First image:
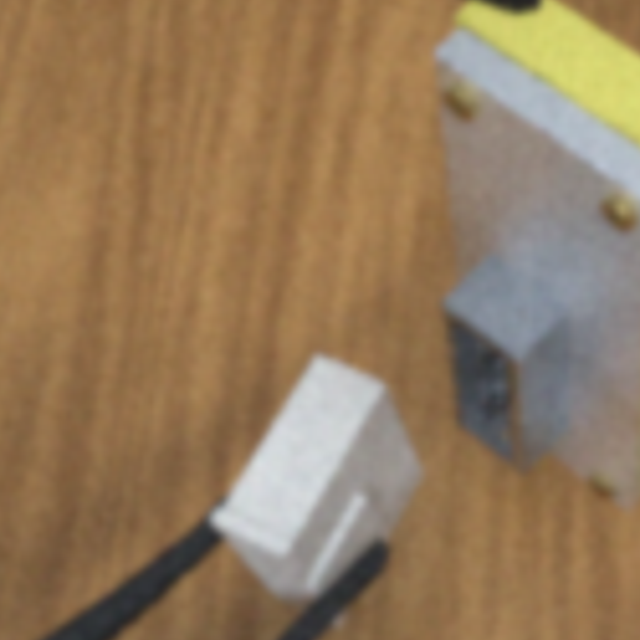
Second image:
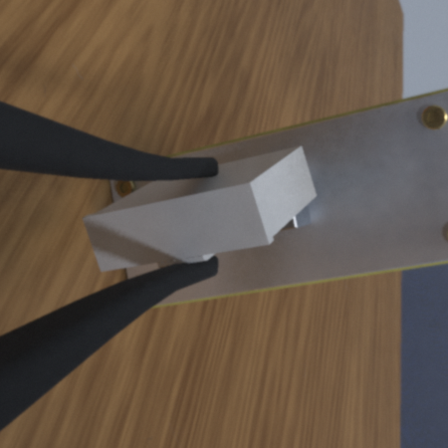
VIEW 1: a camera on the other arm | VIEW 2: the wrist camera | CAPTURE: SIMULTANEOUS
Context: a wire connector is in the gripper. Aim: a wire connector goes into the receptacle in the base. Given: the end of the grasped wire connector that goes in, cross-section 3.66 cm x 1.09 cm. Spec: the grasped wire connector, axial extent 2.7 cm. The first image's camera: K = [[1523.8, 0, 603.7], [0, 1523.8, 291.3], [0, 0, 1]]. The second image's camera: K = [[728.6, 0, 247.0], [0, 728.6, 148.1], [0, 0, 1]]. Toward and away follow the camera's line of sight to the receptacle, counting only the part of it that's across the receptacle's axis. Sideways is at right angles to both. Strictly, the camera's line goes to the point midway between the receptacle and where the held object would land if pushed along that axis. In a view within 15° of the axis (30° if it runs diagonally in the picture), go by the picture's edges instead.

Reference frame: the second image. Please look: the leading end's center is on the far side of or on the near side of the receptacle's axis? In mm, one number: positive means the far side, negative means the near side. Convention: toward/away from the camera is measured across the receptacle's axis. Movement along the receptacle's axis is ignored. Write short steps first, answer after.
The second image: leading end at (233, 186), receptacle at (212, 211)
The first image: leading end at (374, 417), receptacle at (483, 395)
Let g be the gap along the axis, d the offset away from the second image's camera, and s the offset downward in the second image
s ≈ -4.9 mm
In the second image it looks -5.5 mm out along the axis: 0.43 g + 0.9 d + 0.03 s = -5.5
In the first image it looks 13.8 mm out along the axis: 0.95 g + 0.3 d - 0.1 s = 13.8
Solving: g = 18.7 mm, d = -14.9 mm
Answer: -14.9
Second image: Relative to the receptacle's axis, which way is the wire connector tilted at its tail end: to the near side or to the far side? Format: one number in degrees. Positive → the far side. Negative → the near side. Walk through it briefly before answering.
Leading end at (233, 186)
20 mm back along its center line: (189, 217)
If it were straight, that would be at (192, 191)
The difference has a component of 9.2 px to the far side
At about 4.66 px/mm, that's 9.2 / 4.66 = 2.0 mm
Its tail end leans asin(2.0 / 20) = 6° that way, so its leading end points to the near side
Answer: 6
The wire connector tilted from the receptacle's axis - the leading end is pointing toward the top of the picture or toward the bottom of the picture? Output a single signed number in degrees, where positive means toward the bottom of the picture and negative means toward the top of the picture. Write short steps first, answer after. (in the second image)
Leading end at (233, 186)
20 mm back along its center line: (189, 217)
If it were straight, that would be at (192, 191)
The difference has a component of 25.1 px toward the bottom of the picture
At about 5.21 px/mm, that's 25.1 / 5.21 = 4.8 mm
Its tail end leans asin(4.8 / 20) = 14° that way, so its leading end points toward the top of the picture
Answer: -14
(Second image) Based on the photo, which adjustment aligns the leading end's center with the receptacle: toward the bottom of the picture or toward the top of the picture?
Down
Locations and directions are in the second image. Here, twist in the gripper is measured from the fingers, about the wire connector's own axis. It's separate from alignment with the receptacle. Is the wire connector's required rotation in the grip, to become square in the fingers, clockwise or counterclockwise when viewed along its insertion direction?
Clockwise
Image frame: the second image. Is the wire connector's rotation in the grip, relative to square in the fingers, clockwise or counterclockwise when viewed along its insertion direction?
Counterclockwise
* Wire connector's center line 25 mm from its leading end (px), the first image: (288, 564)
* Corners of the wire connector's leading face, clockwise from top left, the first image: (318, 353), (386, 383), (424, 473), (365, 445)
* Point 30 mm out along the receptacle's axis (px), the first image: (353, 526)
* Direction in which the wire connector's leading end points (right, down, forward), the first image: [0.44, -0.81, 0.38]
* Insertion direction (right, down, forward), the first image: [0.64, -0.65, 0.42]
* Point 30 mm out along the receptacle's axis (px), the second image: (152, 222)
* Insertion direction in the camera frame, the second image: [0.38, 0.00, 0.93]
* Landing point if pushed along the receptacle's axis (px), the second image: (264, 182)
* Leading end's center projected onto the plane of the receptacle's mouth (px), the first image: (459, 334)
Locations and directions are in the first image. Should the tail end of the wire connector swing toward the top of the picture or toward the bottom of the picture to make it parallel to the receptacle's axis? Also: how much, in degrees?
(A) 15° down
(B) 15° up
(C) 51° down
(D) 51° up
B
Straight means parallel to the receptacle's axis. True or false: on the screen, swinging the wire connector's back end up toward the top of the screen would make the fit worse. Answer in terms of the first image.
False
